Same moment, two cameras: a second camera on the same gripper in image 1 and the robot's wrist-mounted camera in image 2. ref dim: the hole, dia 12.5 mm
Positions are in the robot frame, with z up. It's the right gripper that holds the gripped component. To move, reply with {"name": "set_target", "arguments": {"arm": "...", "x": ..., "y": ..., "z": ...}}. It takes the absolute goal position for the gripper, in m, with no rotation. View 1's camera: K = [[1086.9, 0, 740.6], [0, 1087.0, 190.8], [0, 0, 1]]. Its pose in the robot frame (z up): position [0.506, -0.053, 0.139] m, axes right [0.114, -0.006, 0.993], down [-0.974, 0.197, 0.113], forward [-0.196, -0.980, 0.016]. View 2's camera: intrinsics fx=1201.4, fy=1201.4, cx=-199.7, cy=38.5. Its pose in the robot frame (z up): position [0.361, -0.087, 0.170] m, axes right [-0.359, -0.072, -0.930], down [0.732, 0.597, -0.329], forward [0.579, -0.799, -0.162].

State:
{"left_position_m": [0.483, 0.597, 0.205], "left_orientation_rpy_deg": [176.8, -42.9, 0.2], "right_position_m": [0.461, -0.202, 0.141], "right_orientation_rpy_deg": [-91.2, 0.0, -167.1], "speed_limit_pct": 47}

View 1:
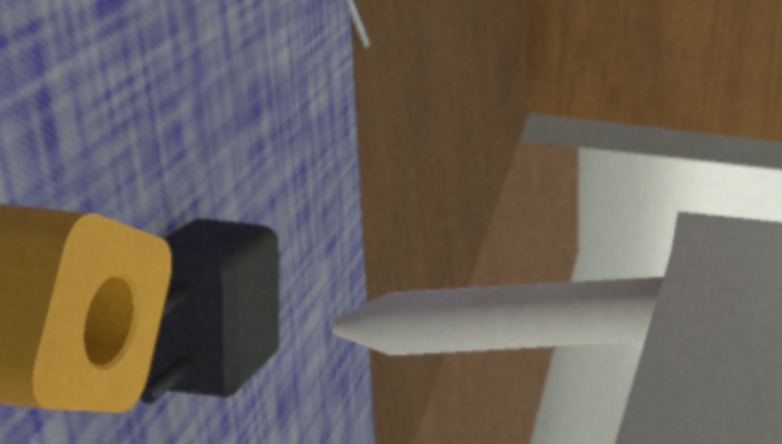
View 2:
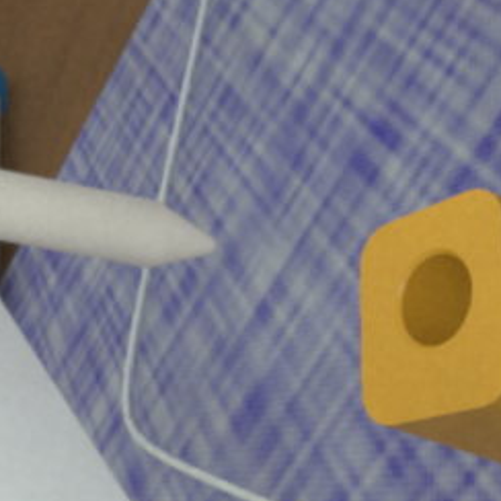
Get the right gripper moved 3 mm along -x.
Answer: {"name": "set_target", "arguments": {"arm": "right", "x": 0.458, "y": -0.202, "z": 0.141}}

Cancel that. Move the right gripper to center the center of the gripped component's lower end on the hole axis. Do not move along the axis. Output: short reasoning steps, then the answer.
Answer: Now at [0.461, -0.202, 0.141]
Move by [-0.003, -0.001, 0.000]
x: 0.461 - 0.003 = 0.458
y: -0.202 - 0.001 = -0.203
z: 0.141 + 0.000 = 0.141
So: {"name": "set_target", "arguments": {"arm": "right", "x": 0.458, "y": -0.203, "z": 0.141}}
